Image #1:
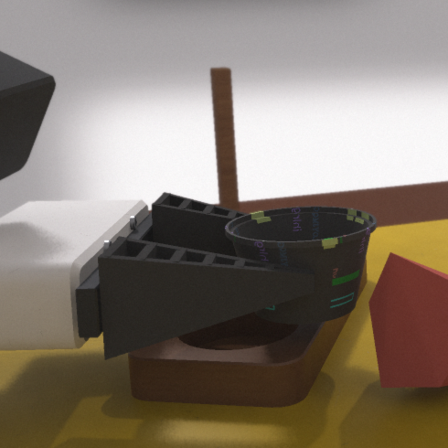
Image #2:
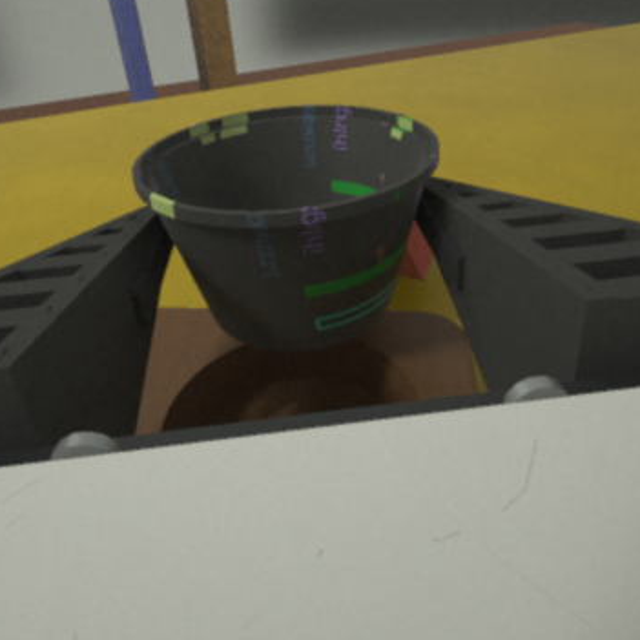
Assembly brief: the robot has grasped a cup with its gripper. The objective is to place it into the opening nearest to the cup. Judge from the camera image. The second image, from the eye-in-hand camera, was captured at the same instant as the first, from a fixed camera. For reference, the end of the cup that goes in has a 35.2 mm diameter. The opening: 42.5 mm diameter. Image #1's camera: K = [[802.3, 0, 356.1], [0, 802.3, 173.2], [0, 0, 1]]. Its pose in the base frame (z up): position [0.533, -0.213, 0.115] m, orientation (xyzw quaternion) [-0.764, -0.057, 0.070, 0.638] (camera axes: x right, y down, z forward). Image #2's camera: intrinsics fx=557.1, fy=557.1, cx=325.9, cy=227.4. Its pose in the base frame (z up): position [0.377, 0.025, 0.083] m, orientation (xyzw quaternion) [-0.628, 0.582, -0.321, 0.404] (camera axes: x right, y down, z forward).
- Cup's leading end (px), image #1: (305, 305)
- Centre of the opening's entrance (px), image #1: (238, 326)
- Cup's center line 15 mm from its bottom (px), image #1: (303, 264)
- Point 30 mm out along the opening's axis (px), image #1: (233, 243)
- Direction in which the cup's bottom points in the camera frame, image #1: [0.03, 0.98, 0.17]
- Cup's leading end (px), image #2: (302, 291)
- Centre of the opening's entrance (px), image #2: (291, 415)
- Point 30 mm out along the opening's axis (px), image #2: (271, 257)
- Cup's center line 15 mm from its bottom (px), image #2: (294, 222)
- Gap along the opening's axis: 7.8 mm
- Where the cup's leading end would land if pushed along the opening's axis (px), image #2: (305, 323)
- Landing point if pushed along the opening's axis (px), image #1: (306, 327)

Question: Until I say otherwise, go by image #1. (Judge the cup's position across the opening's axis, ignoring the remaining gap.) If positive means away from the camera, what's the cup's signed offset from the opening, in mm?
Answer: -5.8 mm

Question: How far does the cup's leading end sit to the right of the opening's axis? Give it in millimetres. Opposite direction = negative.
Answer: +23.5

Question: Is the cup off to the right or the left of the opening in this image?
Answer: The right
